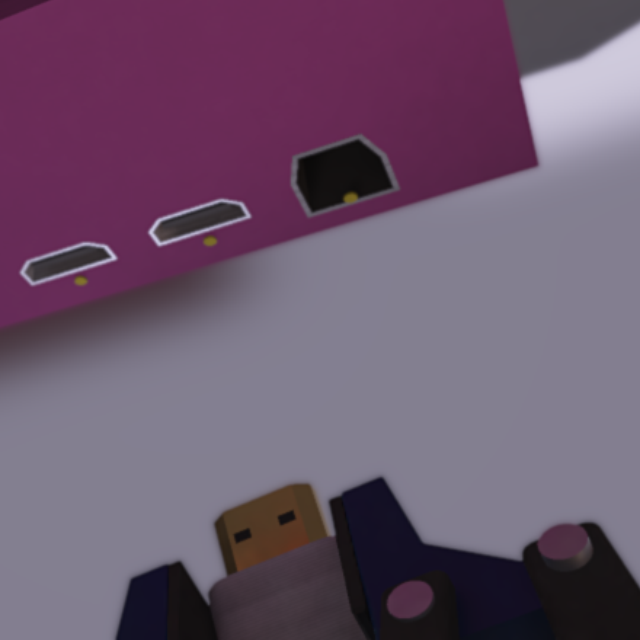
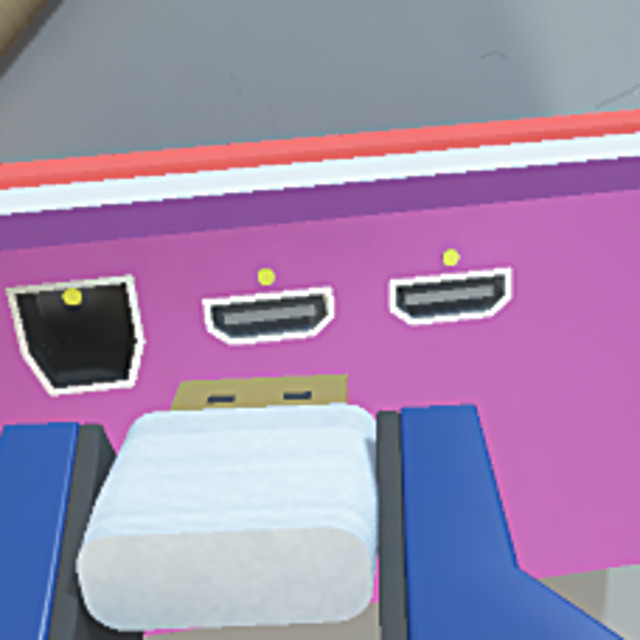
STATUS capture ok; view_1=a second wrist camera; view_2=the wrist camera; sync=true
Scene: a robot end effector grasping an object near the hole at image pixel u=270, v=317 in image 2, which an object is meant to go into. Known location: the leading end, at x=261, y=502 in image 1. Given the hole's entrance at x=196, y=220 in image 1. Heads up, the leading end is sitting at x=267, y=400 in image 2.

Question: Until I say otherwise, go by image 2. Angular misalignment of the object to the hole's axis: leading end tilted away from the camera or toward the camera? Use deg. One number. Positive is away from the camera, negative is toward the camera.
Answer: +2

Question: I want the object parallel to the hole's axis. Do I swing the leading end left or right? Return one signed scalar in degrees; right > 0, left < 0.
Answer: -10

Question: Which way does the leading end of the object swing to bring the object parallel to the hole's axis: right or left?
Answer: left

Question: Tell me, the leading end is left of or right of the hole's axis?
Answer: left

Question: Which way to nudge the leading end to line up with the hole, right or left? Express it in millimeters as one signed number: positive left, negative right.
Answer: -2.0

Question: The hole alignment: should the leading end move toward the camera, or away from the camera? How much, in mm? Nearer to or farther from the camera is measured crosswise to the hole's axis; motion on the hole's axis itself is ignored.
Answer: away, 9.2 mm

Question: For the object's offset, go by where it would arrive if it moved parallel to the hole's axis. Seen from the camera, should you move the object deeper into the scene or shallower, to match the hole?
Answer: Deeper

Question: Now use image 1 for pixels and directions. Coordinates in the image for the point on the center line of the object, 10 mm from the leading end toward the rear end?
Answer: x=282, y=574

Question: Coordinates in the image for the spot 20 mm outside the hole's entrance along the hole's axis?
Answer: x=205, y=330

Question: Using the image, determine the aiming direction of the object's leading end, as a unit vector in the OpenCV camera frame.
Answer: [-0.22, -0.73, 0.65]

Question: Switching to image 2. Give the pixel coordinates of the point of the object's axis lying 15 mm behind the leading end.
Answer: x=247, y=487

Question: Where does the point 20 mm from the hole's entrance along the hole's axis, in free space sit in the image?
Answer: x=285, y=383

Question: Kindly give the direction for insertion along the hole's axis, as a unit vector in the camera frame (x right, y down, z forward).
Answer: [-0.19, -0.50, 0.85]

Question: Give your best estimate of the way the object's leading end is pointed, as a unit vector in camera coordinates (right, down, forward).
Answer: [-0.01, -0.50, 0.86]

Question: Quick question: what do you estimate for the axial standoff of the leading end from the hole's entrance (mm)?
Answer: 42.6 mm

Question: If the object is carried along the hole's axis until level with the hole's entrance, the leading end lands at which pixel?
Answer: x=238, y=248

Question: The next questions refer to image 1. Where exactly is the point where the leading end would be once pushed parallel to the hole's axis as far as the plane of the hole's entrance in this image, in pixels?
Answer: x=235, y=247
